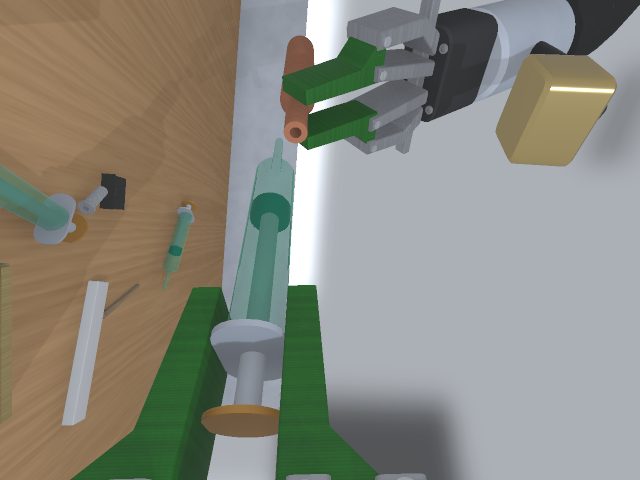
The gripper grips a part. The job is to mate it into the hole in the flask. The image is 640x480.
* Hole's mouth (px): [295, 132]
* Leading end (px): [279, 141]
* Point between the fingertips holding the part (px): [259, 311]
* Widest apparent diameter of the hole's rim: 12 px
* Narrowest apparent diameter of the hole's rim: 11 px
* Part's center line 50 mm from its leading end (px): [270, 217]
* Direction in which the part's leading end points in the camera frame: [-0.02, -0.73, 0.69]
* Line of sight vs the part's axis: 31°
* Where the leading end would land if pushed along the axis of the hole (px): [280, 132]
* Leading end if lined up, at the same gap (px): [295, 140]
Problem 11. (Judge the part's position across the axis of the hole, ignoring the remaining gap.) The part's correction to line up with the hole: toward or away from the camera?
Toward
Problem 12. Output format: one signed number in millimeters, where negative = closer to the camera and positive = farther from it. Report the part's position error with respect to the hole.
1
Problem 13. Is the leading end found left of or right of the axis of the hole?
Left
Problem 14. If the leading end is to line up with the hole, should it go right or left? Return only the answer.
Right
